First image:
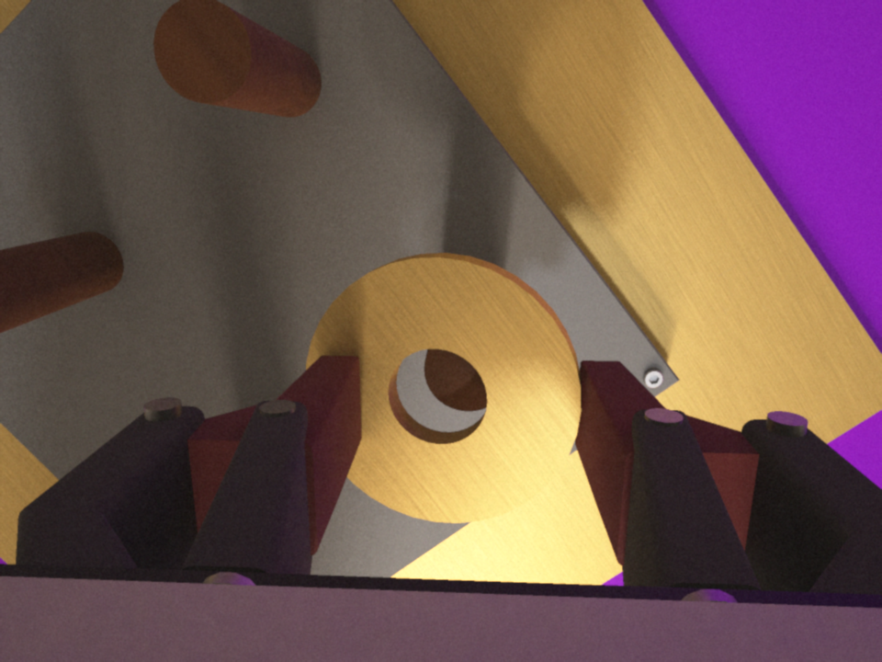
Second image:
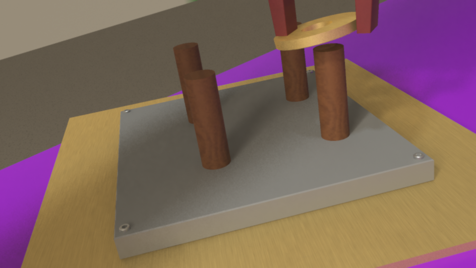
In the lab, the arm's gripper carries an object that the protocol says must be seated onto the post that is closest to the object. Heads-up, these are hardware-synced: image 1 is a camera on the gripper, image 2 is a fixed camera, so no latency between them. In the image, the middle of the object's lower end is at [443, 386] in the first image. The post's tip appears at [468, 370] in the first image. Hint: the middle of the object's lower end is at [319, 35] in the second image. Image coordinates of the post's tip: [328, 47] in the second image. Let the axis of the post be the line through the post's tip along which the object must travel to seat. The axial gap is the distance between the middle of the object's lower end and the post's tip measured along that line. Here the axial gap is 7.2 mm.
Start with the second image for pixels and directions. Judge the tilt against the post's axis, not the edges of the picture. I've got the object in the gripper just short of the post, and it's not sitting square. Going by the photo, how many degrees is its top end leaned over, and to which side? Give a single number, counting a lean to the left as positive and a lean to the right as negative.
9.1°
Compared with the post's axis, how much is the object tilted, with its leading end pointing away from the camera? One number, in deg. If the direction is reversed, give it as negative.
-3.3
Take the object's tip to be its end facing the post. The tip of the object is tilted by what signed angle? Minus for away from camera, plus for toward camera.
+3.3°
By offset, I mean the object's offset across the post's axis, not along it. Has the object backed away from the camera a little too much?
Yes
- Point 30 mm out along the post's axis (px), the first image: [467, 436]
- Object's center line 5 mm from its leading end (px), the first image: [437, 396]
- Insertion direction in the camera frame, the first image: [0.05, -0.27, 0.96]
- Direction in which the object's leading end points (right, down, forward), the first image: [0.22, -0.26, 0.94]
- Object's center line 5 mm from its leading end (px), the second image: [316, 26]
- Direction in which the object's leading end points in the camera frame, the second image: [0.30, 0.90, 0.32]
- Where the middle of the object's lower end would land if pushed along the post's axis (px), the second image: [320, 48]
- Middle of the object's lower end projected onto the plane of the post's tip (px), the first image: [445, 373]
